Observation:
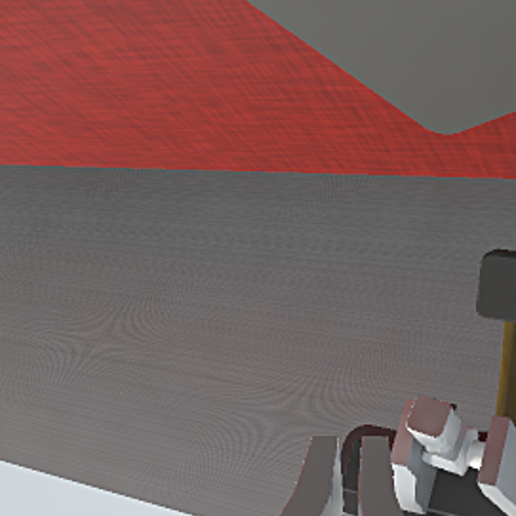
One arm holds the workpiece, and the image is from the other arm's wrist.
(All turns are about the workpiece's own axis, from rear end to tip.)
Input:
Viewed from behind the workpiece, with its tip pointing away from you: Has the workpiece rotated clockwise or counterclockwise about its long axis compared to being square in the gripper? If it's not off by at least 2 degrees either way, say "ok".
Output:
counterclockwise
